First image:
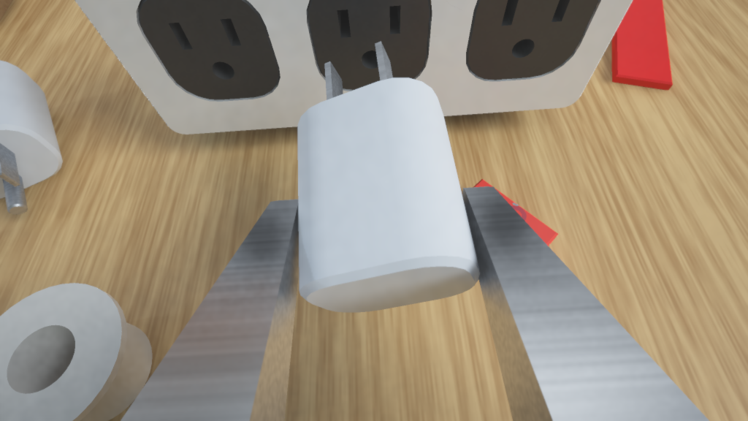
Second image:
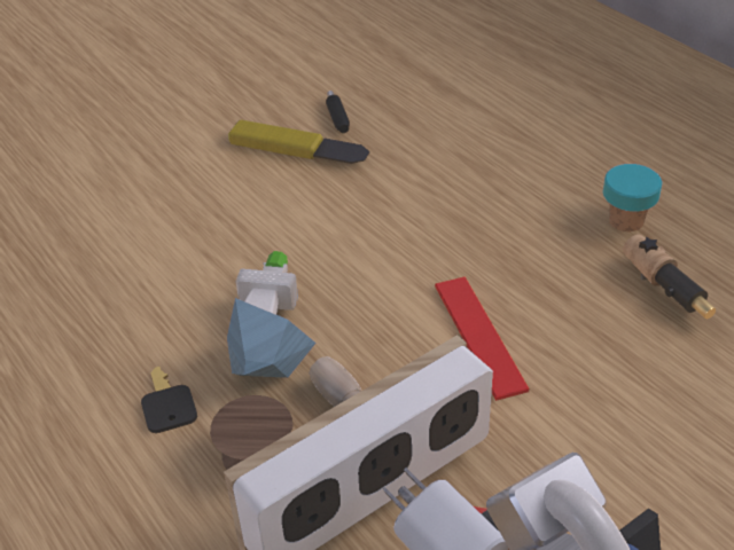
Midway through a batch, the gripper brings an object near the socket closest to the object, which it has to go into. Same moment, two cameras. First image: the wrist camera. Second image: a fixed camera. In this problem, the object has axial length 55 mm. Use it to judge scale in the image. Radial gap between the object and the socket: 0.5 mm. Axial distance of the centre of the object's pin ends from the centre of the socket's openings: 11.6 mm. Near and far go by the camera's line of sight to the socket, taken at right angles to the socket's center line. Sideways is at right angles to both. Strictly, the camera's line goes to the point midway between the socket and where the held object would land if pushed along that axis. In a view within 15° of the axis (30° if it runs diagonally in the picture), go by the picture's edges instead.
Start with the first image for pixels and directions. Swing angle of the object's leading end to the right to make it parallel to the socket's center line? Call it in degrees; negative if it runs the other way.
+2.8

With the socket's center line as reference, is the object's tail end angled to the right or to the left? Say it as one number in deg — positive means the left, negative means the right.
-2.8

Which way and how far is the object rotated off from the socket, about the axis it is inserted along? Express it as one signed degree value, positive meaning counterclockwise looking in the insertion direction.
+18.5°

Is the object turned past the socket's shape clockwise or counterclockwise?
counterclockwise

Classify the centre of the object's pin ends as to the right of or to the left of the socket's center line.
Left

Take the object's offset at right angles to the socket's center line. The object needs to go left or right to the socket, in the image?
Right

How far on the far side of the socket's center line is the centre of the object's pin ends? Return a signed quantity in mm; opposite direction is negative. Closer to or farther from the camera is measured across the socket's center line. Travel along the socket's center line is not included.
+1.5

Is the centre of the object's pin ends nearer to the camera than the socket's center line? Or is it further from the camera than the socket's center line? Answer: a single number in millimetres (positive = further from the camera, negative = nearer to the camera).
+1.5

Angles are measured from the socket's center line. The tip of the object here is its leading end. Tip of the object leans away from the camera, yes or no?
No

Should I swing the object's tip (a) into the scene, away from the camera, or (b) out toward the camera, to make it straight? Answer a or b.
a

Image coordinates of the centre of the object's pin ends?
(365, 76)

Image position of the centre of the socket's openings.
(370, 40)

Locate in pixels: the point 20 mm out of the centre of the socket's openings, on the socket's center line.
(374, 94)

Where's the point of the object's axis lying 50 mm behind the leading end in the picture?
(389, 269)

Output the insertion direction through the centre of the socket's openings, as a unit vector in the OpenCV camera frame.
[-0.05, -0.86, 0.51]

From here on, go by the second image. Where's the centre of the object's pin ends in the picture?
(398, 484)

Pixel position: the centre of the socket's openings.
(385, 464)

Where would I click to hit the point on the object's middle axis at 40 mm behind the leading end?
(458, 545)

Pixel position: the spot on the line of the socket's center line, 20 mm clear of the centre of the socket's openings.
(413, 492)

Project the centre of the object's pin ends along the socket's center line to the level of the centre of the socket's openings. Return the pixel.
(382, 468)

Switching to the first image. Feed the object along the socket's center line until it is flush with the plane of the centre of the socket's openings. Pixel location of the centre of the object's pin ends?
(364, 46)

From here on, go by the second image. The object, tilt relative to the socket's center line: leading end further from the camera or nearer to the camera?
Nearer

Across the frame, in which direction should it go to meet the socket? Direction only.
right

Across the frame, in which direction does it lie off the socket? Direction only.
left
